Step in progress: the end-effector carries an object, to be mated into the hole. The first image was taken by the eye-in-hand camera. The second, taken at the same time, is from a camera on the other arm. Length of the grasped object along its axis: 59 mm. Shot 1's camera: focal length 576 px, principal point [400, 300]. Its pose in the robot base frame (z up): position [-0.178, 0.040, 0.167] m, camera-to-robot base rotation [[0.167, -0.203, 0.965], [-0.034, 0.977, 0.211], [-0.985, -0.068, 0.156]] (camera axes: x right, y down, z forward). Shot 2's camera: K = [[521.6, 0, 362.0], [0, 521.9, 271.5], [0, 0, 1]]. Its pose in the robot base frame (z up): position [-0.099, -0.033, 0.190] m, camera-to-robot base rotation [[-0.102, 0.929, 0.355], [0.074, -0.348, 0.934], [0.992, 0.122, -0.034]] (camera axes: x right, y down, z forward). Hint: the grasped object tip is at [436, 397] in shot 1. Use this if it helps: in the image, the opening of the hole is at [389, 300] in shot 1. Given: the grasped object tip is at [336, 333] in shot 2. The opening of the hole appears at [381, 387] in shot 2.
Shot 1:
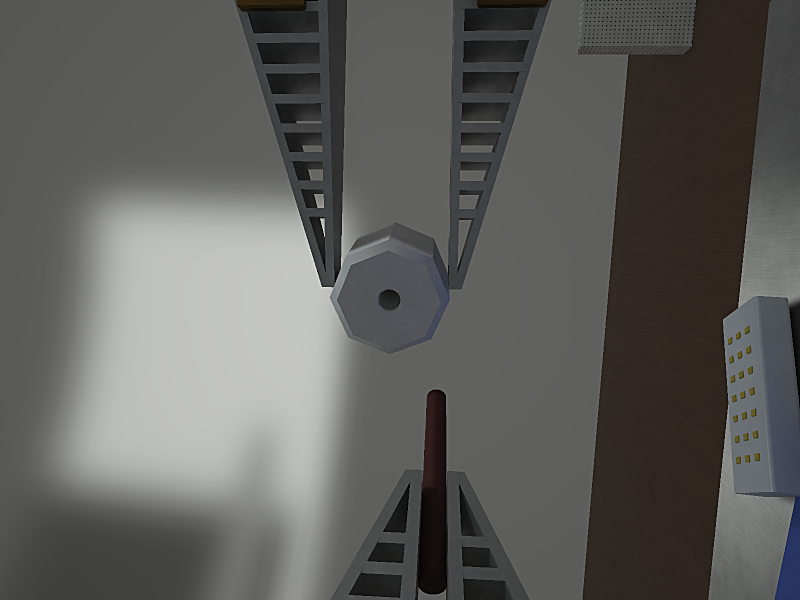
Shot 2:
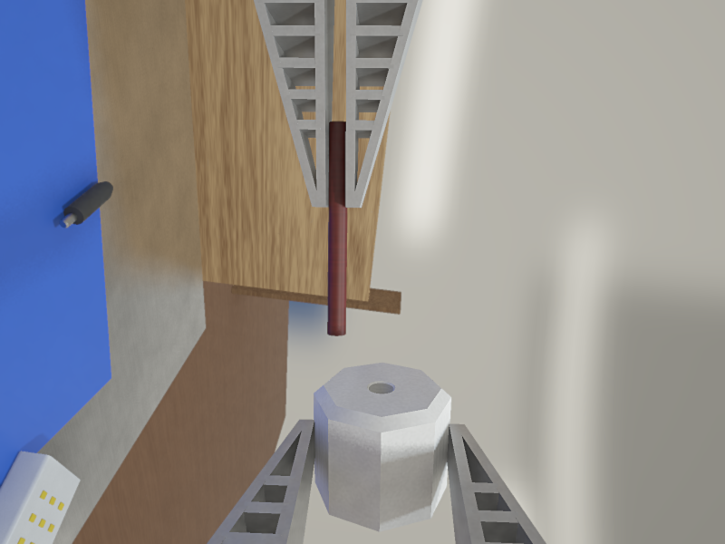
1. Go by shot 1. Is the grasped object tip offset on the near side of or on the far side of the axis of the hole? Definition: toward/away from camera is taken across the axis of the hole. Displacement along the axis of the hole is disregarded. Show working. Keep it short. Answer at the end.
Shot 1: tip at [436, 397], hole at [389, 300]
Shot 2: tip at [336, 333], hole at [381, 387]
Let g be the gap along the axis, d the offset away from shot 1's camera, and s the offset to the right in shot 1
s ≈ 15.7 mm
In shot 1 it looks 22.4 mm out along the axis: 0.33 g + 0.93 d - 0.15 s = 22.4
In shot 2 it looks 14.5 mm out along the axis: 0.89 g + 0.45 d + 0.05 s = 14.5
Solving: g = 2.4 mm, d = 25.8 mm
=> Far side
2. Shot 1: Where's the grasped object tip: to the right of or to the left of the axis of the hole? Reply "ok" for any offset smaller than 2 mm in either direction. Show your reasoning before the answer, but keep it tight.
Tip at [436, 397], hole at [389, 300]
Gap along the axis ≈ 2.7 mm
Pushed straight in, it lands at [436, 392]
Its miss has a component of 57.5 px right
Scale that way ≈ 3.66 px/mm
Offset = 57.5 / 3.66 = 15.7 mm
=> Right
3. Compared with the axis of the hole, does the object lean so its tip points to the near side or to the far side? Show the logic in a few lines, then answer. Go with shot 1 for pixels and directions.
Tip at [436, 397]
50 mm back along its center line: [433, 546]
If it were straight, that would be at [434, 520]
The difference has a component of 27.5 px to the far side
At about 4.2 px/mm, that's 27.5 / 4.2 = 6.5 mm
Its tail end leans asin(6.5 / 50) = 7° that way, so its tip points to the near side
=> Near side
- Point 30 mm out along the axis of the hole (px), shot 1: [377, 344]
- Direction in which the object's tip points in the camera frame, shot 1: [0.07, -0.44, 0.90]
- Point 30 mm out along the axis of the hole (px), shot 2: [383, 262]
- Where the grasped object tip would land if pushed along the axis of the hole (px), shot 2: [336, 342]
